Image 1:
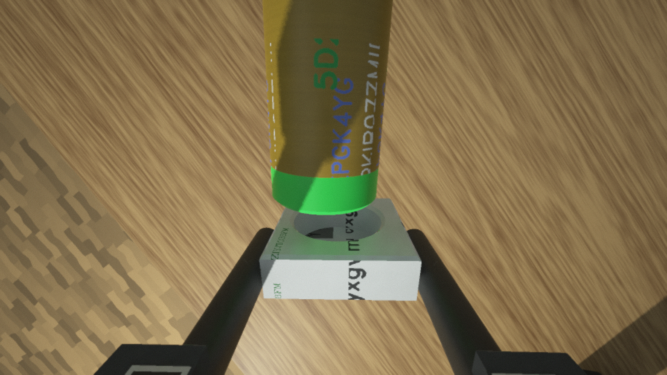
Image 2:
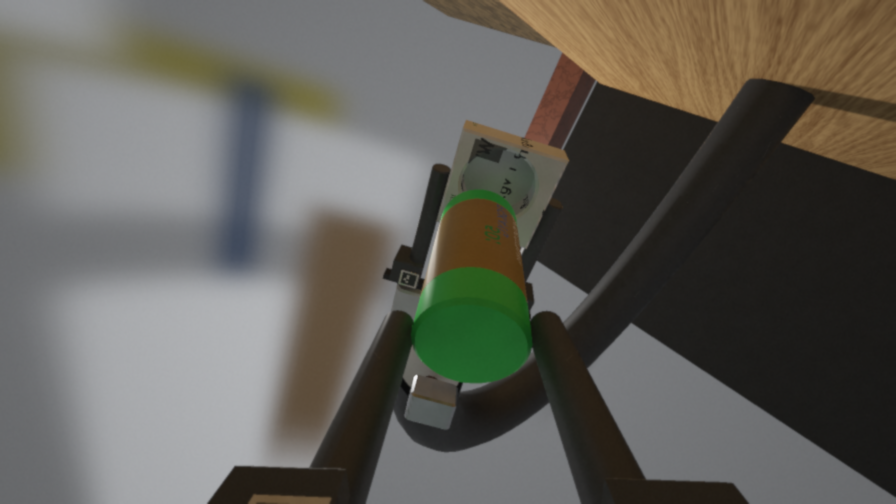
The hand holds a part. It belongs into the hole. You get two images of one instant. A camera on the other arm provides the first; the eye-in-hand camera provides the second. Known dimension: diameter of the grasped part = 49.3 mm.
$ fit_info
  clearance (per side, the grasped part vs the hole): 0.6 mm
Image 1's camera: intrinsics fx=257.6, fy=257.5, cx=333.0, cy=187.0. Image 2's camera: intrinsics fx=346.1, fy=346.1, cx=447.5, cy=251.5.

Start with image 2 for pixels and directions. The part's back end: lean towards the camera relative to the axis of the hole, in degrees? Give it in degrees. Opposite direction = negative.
1
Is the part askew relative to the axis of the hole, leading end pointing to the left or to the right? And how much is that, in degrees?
left, 2°
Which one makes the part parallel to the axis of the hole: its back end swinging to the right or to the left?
left
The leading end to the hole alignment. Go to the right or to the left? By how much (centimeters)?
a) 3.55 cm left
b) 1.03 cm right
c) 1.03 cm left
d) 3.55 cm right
b
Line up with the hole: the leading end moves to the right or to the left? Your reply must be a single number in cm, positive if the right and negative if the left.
1.03
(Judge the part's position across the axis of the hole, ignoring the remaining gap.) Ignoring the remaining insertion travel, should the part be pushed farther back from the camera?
No.
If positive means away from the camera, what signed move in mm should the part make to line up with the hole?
-17.2 mm
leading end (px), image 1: (324, 195)
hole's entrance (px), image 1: (337, 216)
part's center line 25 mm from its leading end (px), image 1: (325, 143)
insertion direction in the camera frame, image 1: [0.00, 0.94, 0.33]
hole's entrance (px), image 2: (497, 187)
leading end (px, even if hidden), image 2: (478, 223)
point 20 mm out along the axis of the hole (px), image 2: (496, 200)
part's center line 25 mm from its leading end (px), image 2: (477, 242)
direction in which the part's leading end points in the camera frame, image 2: [0.10, -0.54, 0.84]
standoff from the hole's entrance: 2.06 cm
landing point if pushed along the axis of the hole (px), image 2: (480, 209)
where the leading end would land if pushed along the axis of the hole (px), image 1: (325, 233)
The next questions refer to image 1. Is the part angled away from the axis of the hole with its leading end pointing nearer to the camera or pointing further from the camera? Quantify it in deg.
nearer, 1°
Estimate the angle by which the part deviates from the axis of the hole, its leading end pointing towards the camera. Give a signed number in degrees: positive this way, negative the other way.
1
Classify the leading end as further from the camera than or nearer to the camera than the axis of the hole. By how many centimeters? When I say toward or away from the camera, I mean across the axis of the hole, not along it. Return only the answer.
nearer, 1.89 cm
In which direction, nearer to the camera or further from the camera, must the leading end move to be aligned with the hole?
further
